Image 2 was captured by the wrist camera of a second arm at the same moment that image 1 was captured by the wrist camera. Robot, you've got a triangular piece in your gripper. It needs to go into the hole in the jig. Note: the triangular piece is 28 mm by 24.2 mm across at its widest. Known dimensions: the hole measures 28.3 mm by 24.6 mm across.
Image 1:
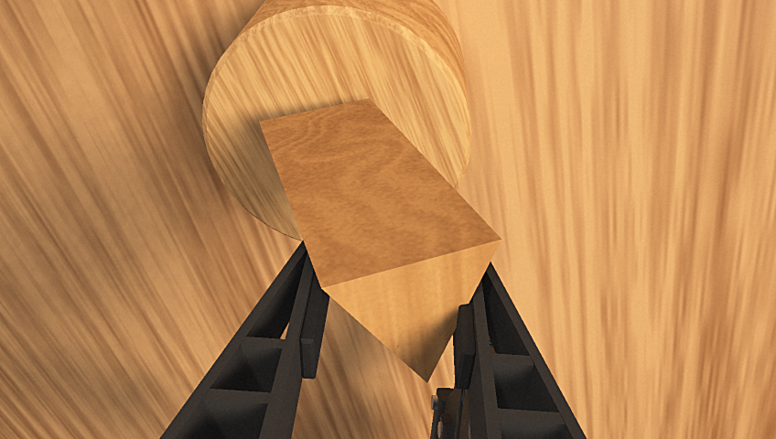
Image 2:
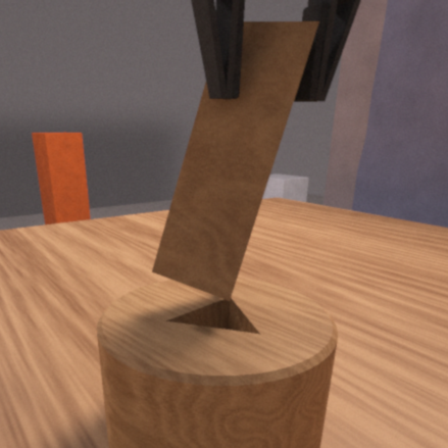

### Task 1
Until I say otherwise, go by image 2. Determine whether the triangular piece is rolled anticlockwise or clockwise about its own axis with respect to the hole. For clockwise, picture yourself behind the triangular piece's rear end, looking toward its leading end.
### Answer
Clockwise

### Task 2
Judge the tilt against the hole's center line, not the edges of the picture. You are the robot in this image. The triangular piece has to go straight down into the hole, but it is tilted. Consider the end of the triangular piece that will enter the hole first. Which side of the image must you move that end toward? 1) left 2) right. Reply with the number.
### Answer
2

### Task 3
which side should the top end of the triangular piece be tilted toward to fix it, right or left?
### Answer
left

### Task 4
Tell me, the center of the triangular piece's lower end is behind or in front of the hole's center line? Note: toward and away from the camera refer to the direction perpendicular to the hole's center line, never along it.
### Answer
Behind

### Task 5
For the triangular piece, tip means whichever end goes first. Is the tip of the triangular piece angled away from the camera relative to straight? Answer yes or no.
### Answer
no

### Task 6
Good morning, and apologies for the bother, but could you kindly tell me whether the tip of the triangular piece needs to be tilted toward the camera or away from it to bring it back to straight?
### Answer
Away

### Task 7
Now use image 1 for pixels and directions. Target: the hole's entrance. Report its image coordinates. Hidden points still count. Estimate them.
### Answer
(336, 151)

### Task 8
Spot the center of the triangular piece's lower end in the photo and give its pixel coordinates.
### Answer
(320, 139)

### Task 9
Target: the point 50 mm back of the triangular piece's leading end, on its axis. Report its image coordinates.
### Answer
(376, 233)

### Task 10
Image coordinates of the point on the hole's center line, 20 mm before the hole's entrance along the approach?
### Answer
(325, 190)

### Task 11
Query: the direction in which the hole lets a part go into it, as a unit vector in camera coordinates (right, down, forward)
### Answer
[0.06, -0.57, 0.82]

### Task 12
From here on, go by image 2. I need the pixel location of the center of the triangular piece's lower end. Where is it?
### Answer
(201, 287)

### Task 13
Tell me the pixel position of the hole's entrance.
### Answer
(218, 316)

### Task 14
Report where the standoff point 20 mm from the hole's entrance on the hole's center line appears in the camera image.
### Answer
(220, 252)

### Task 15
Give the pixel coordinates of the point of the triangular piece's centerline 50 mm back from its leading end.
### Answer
(251, 123)

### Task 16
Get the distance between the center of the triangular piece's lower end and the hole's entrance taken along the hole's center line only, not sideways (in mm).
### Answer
7.3 mm

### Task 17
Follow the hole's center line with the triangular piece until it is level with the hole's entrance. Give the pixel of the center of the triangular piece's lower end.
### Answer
(201, 308)

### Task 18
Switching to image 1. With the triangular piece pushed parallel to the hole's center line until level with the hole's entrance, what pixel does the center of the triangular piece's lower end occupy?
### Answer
(324, 126)
